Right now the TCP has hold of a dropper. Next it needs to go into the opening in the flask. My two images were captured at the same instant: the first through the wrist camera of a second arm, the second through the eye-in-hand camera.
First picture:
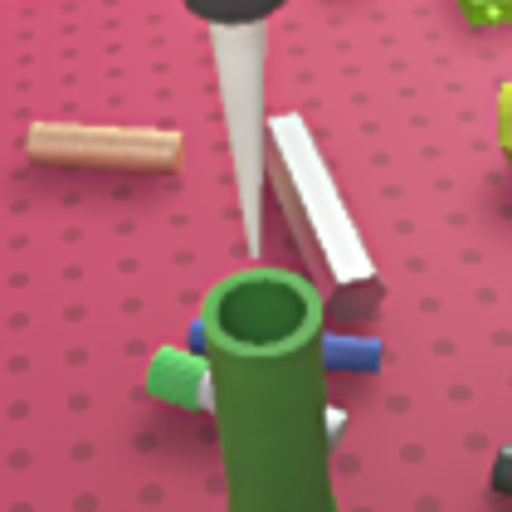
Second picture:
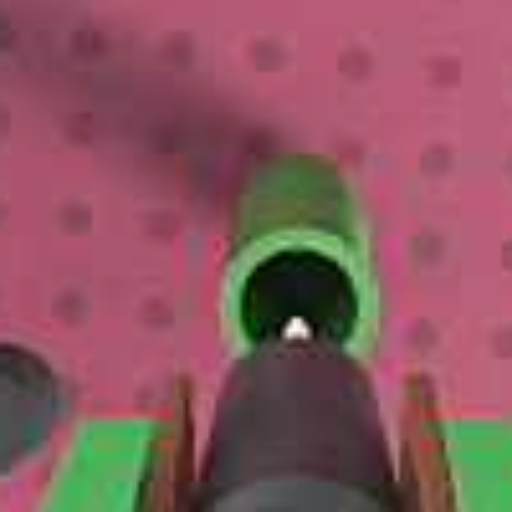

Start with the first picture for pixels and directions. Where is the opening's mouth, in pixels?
[261, 311]

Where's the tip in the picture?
[256, 255]

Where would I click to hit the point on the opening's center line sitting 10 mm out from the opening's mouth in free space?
[256, 261]

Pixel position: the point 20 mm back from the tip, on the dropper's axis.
[246, 141]

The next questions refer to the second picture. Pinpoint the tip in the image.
[297, 324]

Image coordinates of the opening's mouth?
[298, 307]

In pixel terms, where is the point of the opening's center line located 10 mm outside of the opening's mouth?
[298, 323]

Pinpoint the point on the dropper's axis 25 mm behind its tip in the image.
[297, 373]

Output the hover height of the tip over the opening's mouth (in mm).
11

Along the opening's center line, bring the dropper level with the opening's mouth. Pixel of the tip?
[297, 307]

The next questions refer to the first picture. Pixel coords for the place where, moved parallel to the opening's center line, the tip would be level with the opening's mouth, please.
[261, 312]

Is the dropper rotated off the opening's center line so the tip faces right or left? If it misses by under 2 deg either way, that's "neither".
neither

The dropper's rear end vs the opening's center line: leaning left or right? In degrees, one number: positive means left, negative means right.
0
